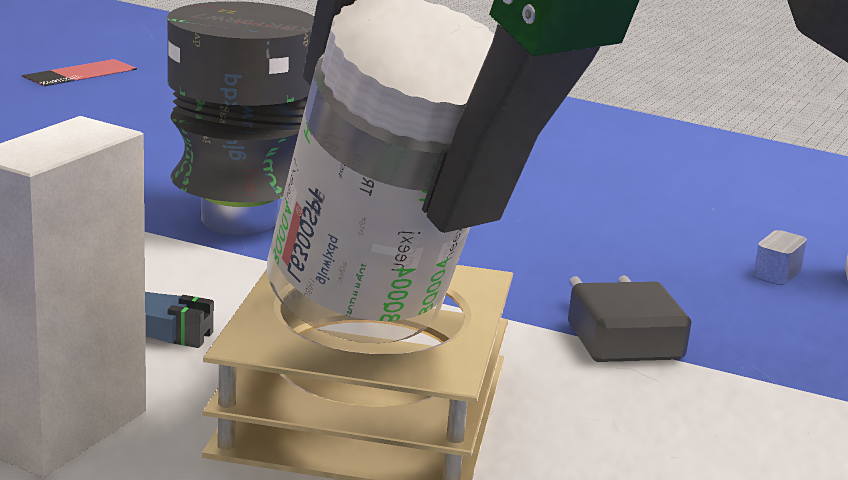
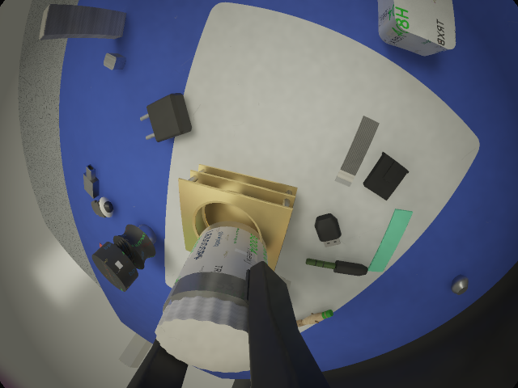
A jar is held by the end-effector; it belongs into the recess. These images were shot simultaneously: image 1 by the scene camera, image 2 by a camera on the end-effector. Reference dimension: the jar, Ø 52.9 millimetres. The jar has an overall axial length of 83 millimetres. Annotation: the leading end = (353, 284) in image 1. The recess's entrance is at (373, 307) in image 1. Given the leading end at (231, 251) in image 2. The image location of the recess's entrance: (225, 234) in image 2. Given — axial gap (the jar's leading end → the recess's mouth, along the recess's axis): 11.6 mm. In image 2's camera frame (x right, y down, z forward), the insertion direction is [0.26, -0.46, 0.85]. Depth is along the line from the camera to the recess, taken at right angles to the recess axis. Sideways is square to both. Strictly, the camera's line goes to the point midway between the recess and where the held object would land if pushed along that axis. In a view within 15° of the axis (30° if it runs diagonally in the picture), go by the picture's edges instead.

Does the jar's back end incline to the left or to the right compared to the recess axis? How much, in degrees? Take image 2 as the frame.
Right, 8 deg
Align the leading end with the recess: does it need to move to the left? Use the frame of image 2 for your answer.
Yes
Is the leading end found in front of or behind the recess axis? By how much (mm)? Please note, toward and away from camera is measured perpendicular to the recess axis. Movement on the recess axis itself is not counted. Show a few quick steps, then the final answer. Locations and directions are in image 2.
Image 2: leading end at (231, 251), recess at (225, 234)
Image 1: leading end at (353, 284), recess at (373, 307)
Let g be the gap along the axis, d the offset away from image 2's camera, and s the offset to the right in image 2
s ≈ 11.1 mm
In image 2 it looks 8.6 mm out along the axis: 0.73 g + 0.68 d - 0.03 s = 8.6
In image 1 it looks -6.0 mm across the axis (right is positive): -0.87 d - 0.48 s = -6.0
Solving: g = 11.5 mm, d = 0.8 mm
So: Behind, 0.8 mm
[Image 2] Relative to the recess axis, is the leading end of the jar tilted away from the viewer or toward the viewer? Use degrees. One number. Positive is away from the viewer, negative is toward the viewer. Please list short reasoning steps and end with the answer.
If it were straight, the jar would be seen about 50° from end-on
It's seen about 34° from end-on
Its back end leans 50 - 34 = 16° toward the viewer, so its leading end points away from the viewer
So: 16
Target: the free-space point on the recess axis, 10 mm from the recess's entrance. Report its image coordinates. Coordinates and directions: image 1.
(374, 278)
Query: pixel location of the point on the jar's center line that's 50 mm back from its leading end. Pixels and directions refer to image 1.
(395, 149)
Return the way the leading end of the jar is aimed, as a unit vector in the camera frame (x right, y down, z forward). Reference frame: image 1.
[-0.26, 0.76, 0.60]
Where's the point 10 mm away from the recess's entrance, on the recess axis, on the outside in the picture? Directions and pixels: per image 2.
(219, 242)
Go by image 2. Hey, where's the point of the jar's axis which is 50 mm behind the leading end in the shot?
(221, 300)
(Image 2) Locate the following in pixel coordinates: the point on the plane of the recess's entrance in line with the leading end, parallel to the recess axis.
(236, 241)
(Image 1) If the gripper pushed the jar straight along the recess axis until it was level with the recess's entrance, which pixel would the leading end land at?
(351, 320)
